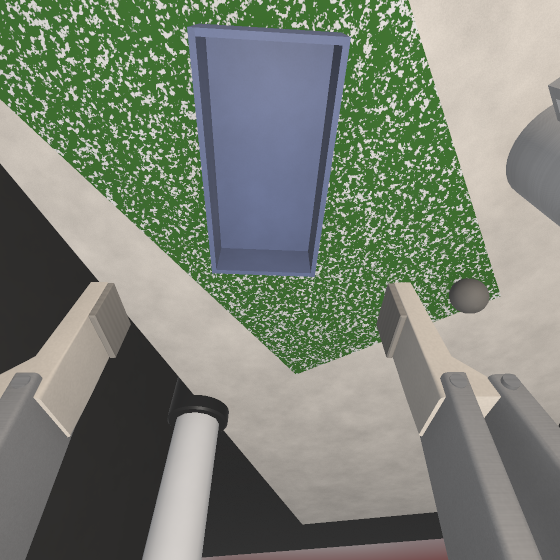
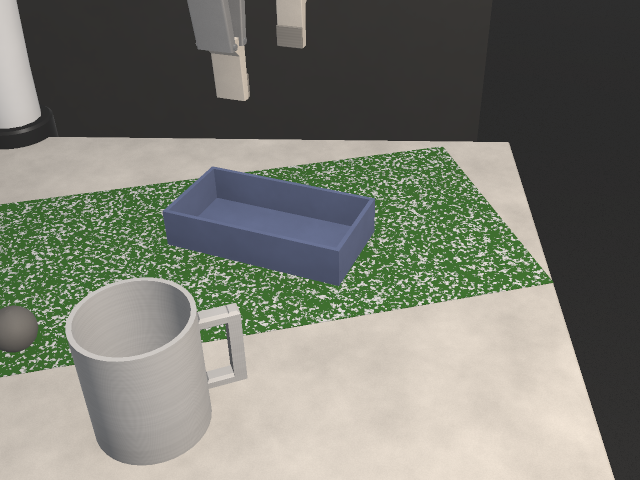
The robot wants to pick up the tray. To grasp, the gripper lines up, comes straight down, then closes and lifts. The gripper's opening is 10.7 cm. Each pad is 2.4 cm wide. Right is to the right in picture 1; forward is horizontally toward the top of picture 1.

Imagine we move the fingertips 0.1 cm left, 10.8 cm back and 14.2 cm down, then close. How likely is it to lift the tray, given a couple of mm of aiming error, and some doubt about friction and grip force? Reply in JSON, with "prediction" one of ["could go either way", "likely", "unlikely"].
{"prediction": "unlikely"}

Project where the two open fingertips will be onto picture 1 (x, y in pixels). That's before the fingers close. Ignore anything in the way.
(209, 281) and (322, 281)

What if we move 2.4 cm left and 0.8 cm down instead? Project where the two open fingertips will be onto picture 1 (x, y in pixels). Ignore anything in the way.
(72, 292) and (321, 292)

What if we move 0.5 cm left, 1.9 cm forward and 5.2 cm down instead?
(138, 204) and (353, 205)

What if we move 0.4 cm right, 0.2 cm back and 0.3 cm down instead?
(136, 302) and (388, 302)

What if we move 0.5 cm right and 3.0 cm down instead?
(156, 261) and (377, 261)
